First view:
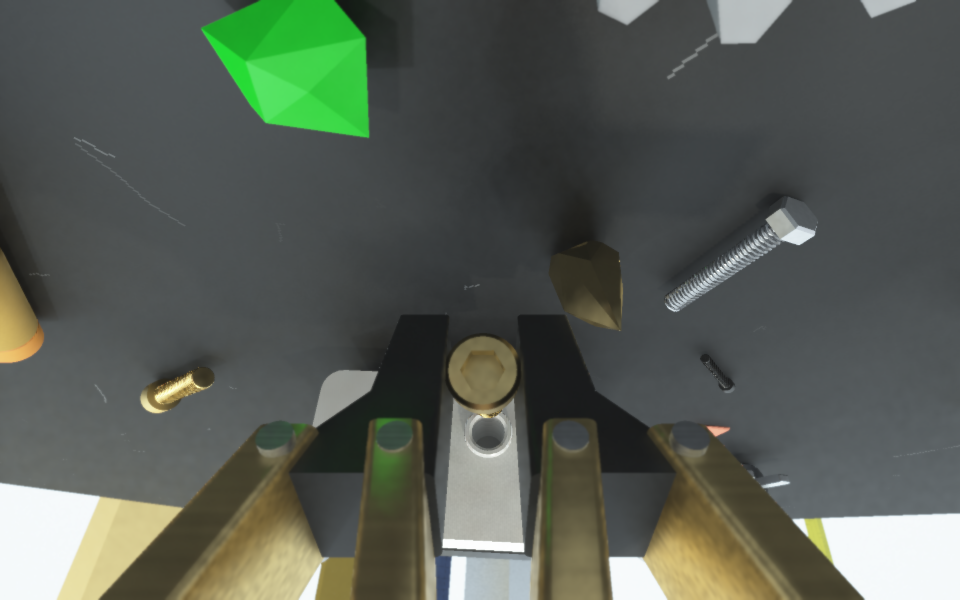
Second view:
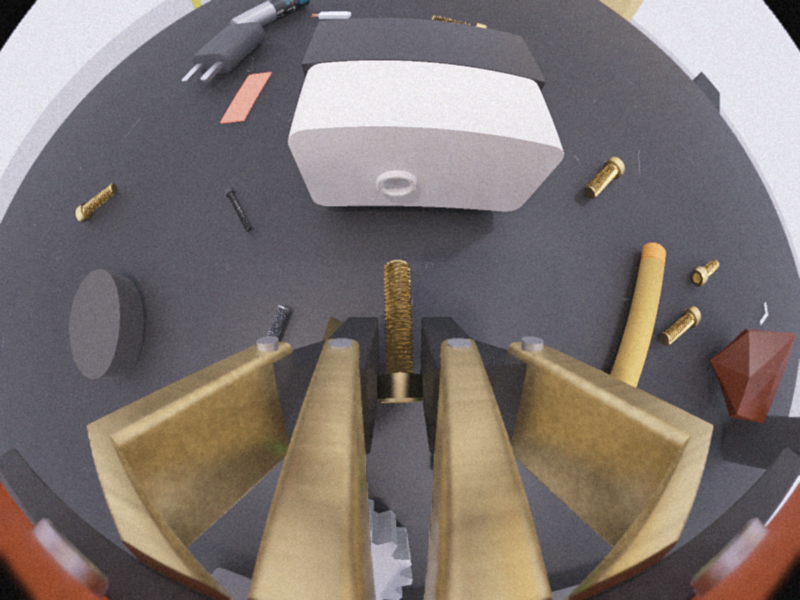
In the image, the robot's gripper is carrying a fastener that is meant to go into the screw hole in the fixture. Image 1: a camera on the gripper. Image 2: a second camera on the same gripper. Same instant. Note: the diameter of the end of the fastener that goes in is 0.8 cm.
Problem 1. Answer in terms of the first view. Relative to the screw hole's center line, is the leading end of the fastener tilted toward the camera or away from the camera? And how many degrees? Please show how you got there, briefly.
Leading end at [488, 401]
30 mm back along its center line: [484, 380]
If it were straight, that would be at [487, 347]
The difference has a component of 31.4 px toward the camera
At about 5.14 px/mm, that's 31.4 / 5.14 = 6.1 mm
Its tail end leans asin(6.1 / 30) = 12° that way, so its leading end points away from the camera
Answer: 12° away
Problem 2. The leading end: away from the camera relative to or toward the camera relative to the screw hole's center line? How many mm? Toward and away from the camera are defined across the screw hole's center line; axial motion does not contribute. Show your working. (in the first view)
The first view: leading end at [488, 401], screw hole at [488, 430]
The second view: leading end at [396, 265], screw hole at [396, 187]
Let g be the gap along the axis, d the offset away from the first view's camera, and s the offset to the right in the first view
s ≈ 0.0 mm
In the first view it looks 6.8 mm out along the axis: 0.27 g + 0.96 d = 6.8
In the second view it looks 23.9 mm out along the axis: 0.85 g + 0.53 d + 0.01 s = 23.9
Solving: g = 28.7 mm, d = -1.0 mm
Answer: 1.0 mm toward
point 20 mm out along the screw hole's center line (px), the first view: [488, 409]
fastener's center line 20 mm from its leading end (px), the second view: [398, 328]
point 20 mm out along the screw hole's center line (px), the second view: [396, 240]
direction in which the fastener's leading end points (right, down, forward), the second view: [-0.03, -0.93, 0.37]
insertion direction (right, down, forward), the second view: [-0.01, -0.98, 0.18]
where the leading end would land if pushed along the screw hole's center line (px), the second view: [396, 185]
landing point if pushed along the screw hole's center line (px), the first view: [488, 434]
